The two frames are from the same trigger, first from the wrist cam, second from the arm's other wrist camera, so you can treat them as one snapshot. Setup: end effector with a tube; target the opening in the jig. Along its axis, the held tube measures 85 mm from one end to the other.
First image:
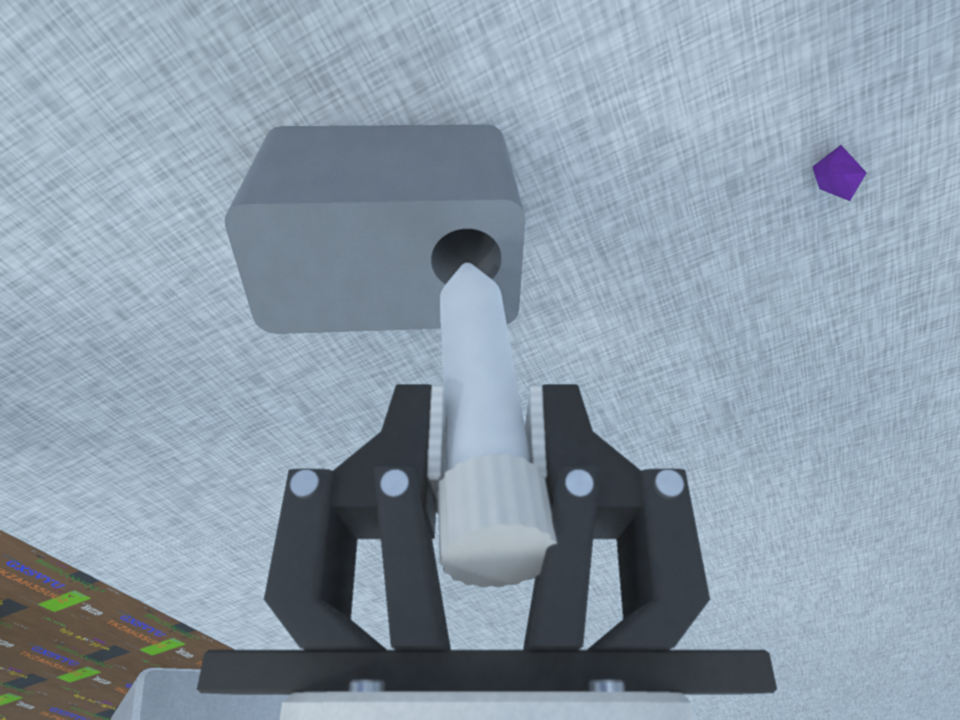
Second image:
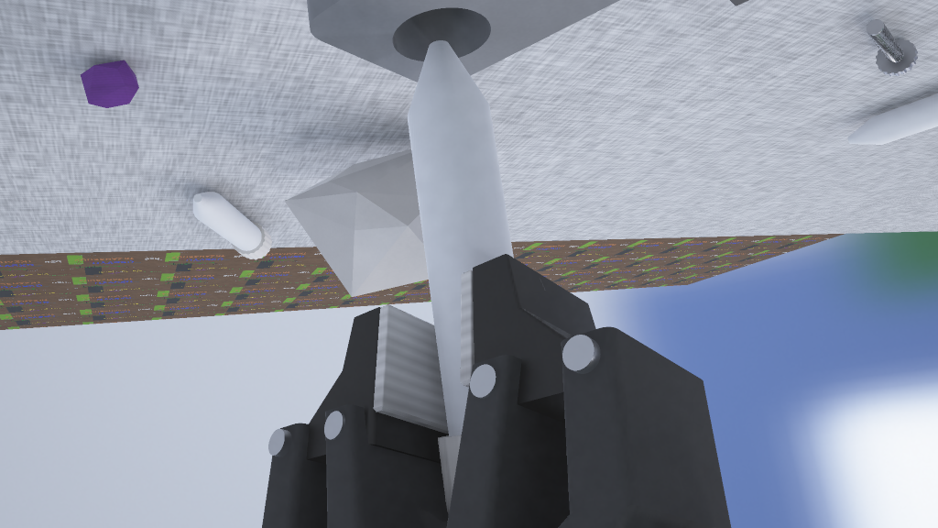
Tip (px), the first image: (467, 269)
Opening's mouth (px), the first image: (466, 260)
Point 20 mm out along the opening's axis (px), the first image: (471, 304)
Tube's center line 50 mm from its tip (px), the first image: (482, 402)
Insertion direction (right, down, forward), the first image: [-0.08, -0.67, 0.74]
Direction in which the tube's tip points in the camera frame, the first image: [-0.09, -0.67, 0.74]
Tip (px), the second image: (438, 45)
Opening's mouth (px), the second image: (441, 36)
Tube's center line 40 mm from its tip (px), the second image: (468, 249)
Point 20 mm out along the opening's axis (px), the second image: (456, 133)
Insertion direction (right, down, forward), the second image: [-0.15, -0.97, 0.21]
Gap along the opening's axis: 2.4 mm
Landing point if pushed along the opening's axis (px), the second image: (437, 34)
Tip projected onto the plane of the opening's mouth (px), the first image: (466, 264)

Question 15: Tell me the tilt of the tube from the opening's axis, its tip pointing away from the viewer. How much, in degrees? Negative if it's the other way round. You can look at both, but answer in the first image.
0

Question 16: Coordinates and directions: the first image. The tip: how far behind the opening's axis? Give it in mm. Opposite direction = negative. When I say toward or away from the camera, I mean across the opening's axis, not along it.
1.3

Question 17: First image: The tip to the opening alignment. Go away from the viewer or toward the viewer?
Toward
